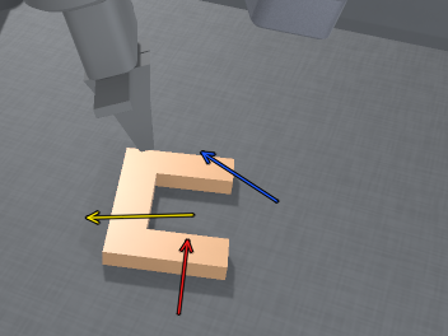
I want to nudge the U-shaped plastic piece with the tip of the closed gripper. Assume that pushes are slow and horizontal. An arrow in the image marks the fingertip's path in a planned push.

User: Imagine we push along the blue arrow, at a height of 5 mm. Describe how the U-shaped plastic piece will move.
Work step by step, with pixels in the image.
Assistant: The push goes from (276, 201) to (202, 152).
In the image, it goes mostly left.
The center of mass is at (161, 207).
The push's line passes above the center of mass.
Pushing left, above the center of mass, turns it counterclockwise.
Answer: It slides, and turns counterclockwise by about 20° (seen from above).
